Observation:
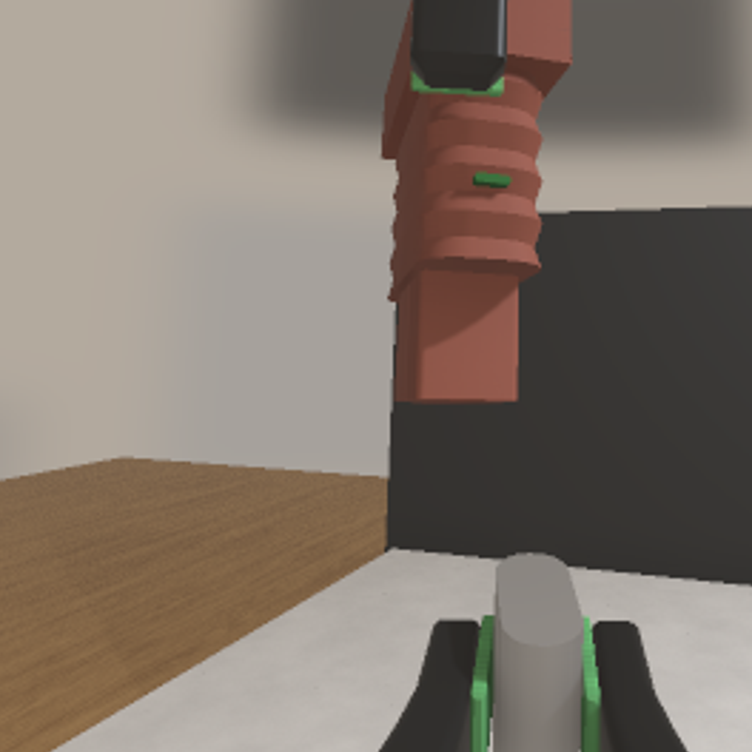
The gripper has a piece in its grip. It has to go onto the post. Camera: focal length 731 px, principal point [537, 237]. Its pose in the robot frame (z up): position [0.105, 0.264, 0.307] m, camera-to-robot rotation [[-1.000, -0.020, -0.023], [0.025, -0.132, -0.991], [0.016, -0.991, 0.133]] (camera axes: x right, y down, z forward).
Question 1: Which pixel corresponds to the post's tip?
[536, 594]
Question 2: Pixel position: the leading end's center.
[450, 402]
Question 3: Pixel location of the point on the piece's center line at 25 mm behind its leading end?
[455, 265]
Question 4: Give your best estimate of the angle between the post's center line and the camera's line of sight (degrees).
60
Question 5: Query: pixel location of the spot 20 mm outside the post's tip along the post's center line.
[539, 468]
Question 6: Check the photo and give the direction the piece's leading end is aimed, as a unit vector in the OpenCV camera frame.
[-0.01, 0.97, -0.23]
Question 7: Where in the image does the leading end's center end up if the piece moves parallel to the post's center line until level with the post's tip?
[448, 528]
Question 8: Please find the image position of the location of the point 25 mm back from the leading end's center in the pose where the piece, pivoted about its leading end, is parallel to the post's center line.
[452, 263]
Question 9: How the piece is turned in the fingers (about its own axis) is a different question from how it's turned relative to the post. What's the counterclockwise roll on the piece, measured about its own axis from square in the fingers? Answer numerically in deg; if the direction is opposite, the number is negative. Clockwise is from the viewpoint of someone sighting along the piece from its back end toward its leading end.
11
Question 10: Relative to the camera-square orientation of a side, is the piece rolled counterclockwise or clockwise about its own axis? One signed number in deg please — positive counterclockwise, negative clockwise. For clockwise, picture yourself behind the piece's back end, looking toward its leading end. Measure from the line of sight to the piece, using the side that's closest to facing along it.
11
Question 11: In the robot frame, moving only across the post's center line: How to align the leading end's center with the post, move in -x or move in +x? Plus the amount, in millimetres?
15.6 mm -x
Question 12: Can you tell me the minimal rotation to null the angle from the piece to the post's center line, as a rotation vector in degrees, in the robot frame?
[-18, 0, 0]
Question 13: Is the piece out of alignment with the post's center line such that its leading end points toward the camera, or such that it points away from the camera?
Toward
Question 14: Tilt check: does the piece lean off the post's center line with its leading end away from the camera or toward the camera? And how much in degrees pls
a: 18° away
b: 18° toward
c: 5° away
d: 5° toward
b
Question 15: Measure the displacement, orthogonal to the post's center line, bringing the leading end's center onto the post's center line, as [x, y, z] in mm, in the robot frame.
[-15.6, 20.6, -4.4]
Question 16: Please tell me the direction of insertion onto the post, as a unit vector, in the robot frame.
[0.00, -0.21, -0.98]
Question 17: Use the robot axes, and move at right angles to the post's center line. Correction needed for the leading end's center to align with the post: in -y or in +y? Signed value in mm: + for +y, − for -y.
20.6
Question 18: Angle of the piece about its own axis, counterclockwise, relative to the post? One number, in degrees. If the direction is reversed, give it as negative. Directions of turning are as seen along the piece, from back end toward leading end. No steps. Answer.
11
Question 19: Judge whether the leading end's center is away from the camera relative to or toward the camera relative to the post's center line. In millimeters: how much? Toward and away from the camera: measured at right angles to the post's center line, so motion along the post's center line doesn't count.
21.6 mm away
